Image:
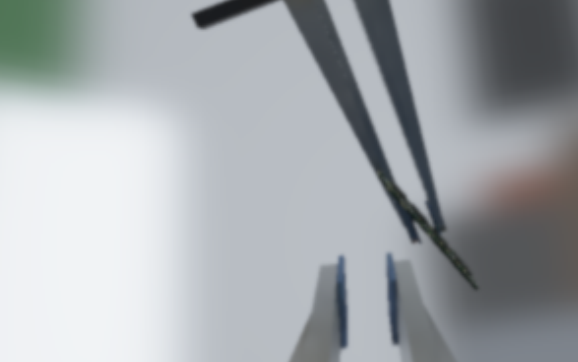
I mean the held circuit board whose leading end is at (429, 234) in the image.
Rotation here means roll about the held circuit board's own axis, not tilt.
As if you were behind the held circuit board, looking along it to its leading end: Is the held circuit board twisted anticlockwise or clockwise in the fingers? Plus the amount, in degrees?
clockwise, 20°
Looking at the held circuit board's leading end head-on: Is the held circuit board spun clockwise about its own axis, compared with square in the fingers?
no
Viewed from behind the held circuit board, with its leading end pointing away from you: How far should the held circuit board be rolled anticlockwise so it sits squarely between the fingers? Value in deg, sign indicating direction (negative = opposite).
+20
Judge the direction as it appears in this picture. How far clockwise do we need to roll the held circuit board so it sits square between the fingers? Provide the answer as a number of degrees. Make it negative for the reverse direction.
+20
